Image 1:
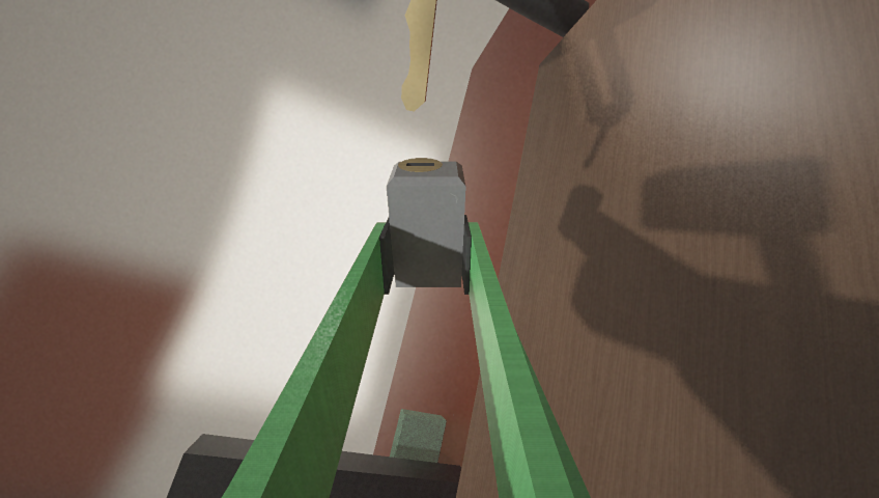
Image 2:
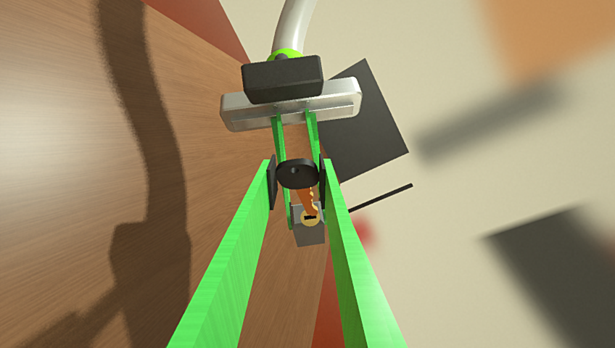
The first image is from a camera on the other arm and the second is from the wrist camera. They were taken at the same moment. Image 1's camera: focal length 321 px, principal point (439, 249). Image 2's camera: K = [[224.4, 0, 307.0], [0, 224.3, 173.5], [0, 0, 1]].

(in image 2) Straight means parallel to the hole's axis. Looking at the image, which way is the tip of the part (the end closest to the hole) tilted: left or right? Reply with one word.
right

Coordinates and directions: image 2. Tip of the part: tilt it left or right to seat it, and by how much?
Left by 8°

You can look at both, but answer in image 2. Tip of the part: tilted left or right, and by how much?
Right by 8°

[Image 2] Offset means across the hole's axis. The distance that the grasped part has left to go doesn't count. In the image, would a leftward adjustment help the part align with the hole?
Yes

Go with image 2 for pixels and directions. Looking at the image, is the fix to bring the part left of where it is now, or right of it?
The fix is to bring it left.

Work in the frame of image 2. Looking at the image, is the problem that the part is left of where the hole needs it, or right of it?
It's right of it.

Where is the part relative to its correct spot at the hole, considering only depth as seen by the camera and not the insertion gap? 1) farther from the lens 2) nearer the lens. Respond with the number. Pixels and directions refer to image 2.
2

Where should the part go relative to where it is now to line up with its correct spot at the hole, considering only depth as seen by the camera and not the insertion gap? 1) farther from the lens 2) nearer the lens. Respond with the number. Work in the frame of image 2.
1
